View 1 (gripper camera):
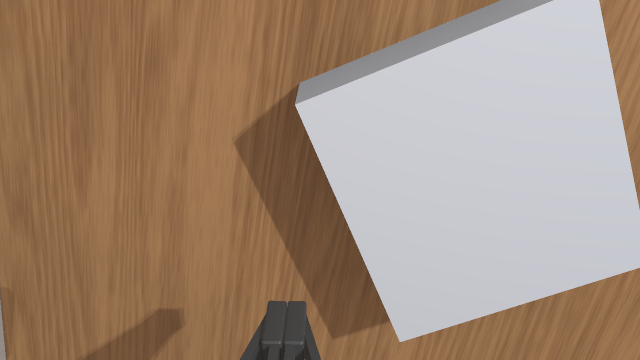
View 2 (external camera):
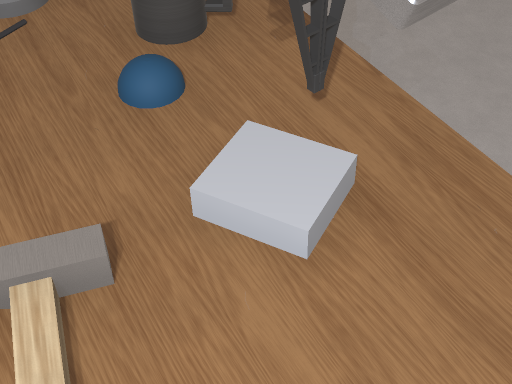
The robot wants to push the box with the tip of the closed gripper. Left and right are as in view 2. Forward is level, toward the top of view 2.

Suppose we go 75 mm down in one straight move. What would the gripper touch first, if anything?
The table
